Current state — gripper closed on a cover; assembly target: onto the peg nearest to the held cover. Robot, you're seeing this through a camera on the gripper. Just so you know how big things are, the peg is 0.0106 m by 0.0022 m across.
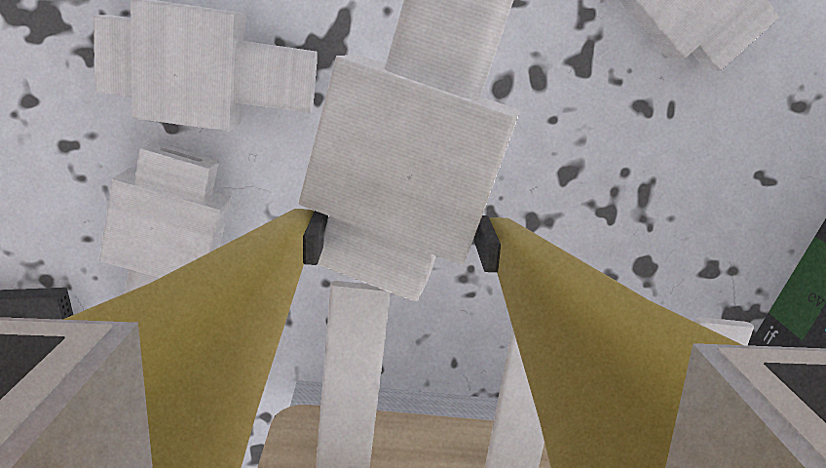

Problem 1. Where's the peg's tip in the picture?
(360, 285)
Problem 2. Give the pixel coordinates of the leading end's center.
(372, 273)
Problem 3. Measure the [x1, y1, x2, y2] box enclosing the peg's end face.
[330, 280, 390, 291]
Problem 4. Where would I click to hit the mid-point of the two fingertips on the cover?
(401, 224)
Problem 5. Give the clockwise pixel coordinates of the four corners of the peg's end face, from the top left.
(332, 280), (390, 286), (390, 291), (330, 285)
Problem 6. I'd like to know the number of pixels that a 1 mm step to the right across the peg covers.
5.7
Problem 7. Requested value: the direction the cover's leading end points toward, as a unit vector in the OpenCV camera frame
[-0.30, 0.90, 0.33]
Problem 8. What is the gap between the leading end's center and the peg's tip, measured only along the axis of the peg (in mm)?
4.1 mm
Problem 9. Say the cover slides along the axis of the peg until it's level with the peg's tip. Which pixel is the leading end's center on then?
(370, 296)
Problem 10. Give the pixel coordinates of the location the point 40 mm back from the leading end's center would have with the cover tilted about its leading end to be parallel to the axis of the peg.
(399, 24)
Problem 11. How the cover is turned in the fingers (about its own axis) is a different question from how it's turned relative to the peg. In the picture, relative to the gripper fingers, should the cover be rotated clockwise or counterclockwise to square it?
It should be rotated counterclockwise.
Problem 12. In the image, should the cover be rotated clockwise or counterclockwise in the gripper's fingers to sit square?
counterclockwise
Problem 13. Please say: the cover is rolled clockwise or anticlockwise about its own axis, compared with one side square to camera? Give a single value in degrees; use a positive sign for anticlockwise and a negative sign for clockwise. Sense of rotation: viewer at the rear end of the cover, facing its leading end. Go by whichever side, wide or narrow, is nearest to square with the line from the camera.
-9
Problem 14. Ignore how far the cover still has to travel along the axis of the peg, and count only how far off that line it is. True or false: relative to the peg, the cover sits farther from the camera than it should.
False
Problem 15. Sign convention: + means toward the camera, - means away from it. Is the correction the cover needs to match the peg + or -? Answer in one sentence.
The correction is -.
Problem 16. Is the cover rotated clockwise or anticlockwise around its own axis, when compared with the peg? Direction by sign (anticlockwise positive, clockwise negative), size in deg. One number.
-14
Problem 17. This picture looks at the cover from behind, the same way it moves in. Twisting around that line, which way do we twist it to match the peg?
Counterclockwise.
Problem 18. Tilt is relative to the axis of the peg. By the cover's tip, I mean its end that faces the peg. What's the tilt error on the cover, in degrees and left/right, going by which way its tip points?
10° left
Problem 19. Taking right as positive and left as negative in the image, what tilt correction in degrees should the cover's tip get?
10°
